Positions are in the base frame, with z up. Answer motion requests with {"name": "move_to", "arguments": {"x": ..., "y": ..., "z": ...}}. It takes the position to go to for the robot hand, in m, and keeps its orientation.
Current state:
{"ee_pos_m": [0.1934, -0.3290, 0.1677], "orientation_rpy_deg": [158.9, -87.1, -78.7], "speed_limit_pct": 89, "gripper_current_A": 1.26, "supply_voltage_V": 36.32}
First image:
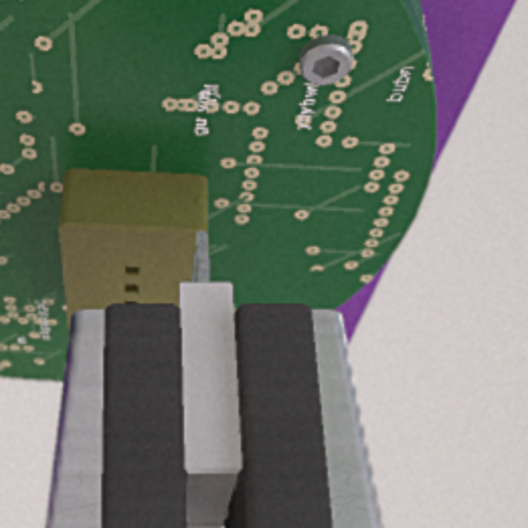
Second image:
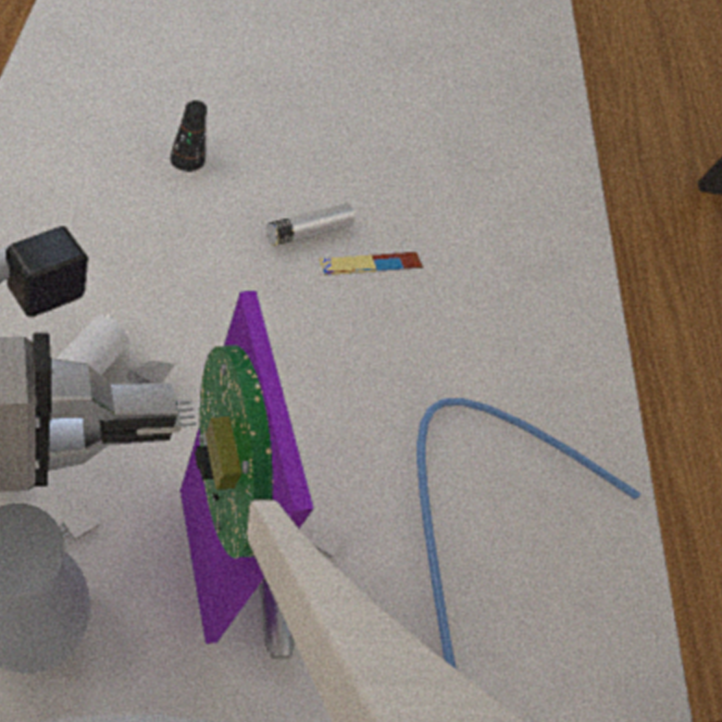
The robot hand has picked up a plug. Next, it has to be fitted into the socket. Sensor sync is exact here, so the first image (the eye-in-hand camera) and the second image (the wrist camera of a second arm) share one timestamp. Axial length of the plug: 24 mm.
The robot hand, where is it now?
[0.1934, -0.3290, 0.1677]
